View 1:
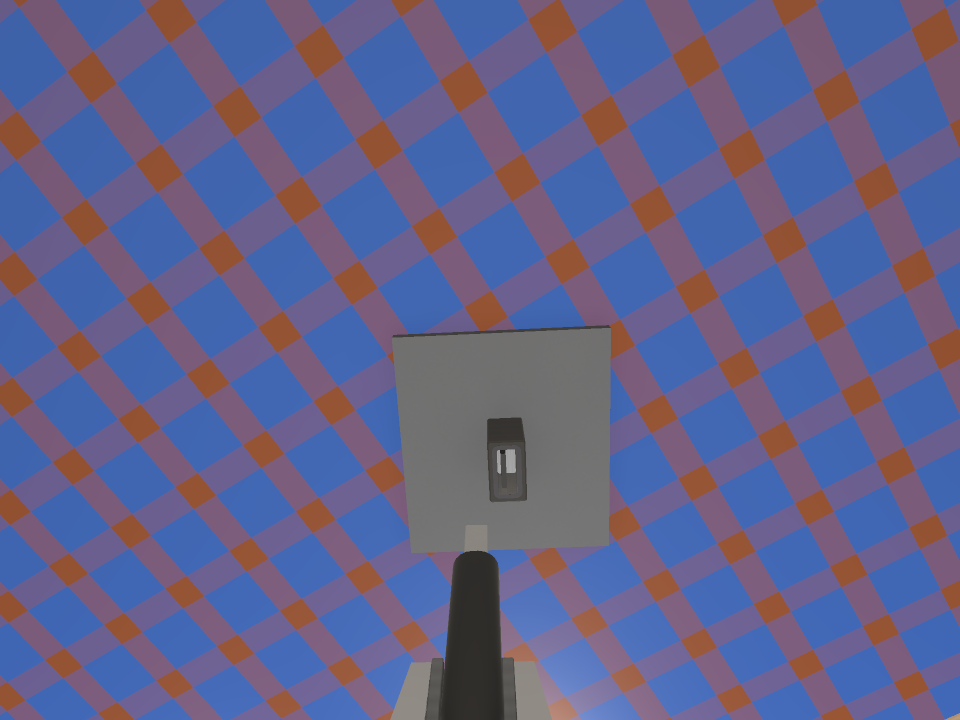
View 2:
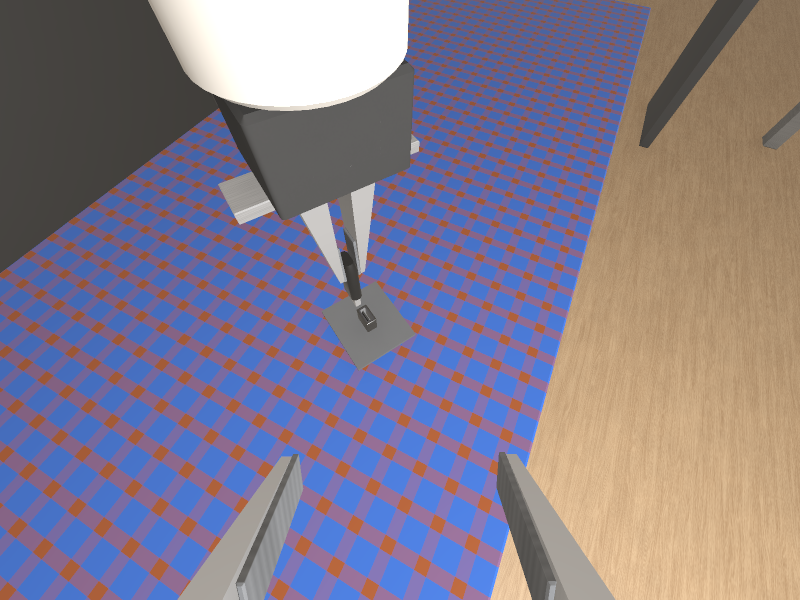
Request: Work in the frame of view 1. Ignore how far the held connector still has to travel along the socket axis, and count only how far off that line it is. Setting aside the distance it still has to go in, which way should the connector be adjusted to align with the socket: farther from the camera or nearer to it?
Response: Nearer

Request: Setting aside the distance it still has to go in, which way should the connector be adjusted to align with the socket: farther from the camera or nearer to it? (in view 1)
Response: Nearer

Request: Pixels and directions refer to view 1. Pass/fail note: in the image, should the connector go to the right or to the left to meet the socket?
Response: To the right
